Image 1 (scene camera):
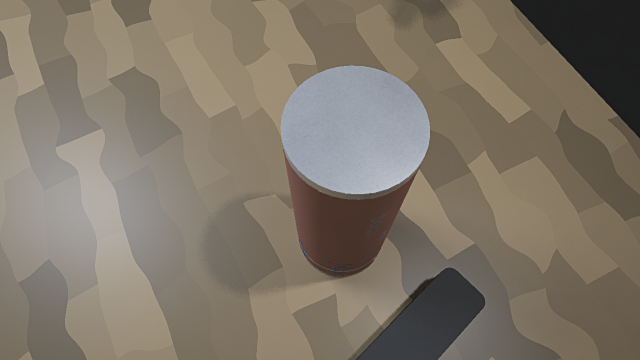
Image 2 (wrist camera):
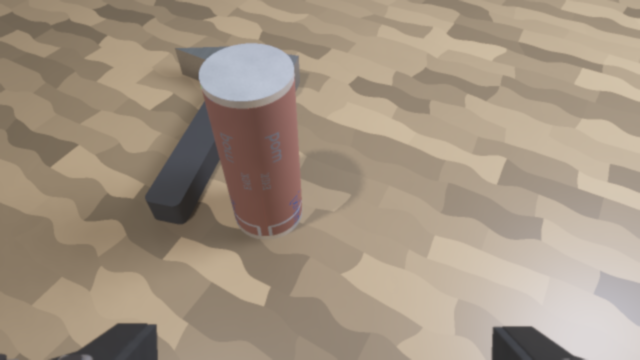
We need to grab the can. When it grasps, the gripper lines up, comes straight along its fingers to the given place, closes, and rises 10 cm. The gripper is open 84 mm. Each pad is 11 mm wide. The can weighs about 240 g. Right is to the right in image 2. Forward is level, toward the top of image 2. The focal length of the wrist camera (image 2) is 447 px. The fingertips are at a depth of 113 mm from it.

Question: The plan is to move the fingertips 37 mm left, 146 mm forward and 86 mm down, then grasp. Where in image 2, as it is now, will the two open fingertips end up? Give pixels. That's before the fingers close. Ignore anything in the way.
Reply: [192, 155] and [329, 156]

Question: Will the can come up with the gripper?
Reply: No
